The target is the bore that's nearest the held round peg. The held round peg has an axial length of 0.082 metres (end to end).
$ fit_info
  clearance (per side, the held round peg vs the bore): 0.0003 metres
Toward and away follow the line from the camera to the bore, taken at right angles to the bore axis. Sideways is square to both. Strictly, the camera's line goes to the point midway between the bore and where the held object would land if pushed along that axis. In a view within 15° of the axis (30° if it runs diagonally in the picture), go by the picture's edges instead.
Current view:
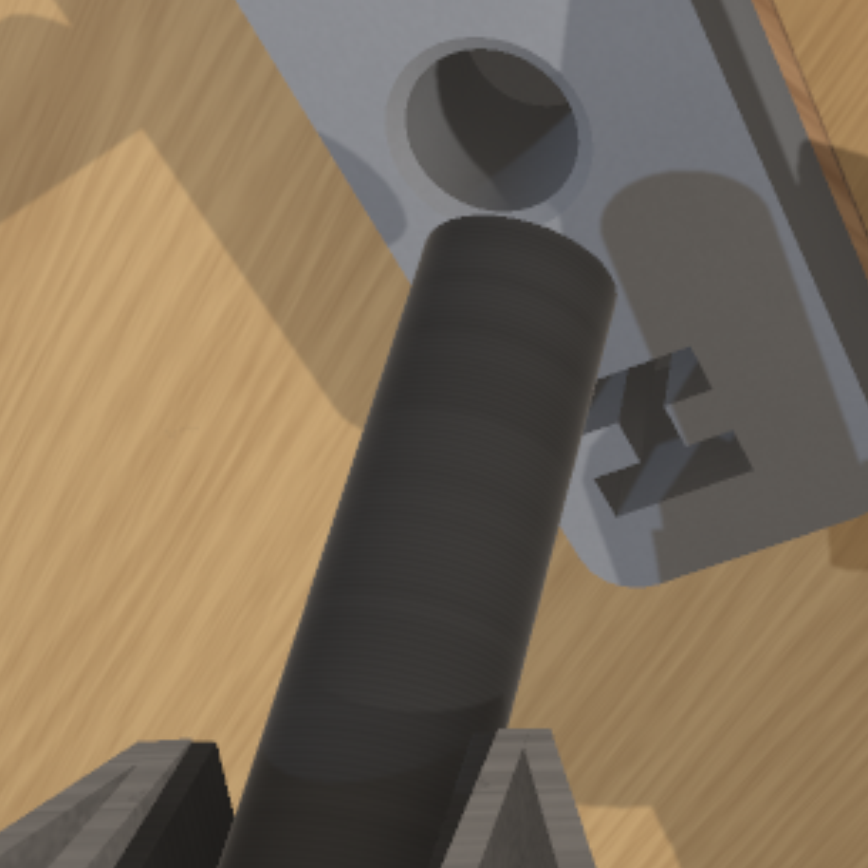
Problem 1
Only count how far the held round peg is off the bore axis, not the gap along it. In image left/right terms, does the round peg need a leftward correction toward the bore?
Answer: Yes
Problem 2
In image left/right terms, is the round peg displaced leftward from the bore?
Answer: No
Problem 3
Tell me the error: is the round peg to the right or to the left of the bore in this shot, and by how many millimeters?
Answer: To the right, 7 millimeters
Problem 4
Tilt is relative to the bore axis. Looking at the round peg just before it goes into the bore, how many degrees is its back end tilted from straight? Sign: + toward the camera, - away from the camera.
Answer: -31°
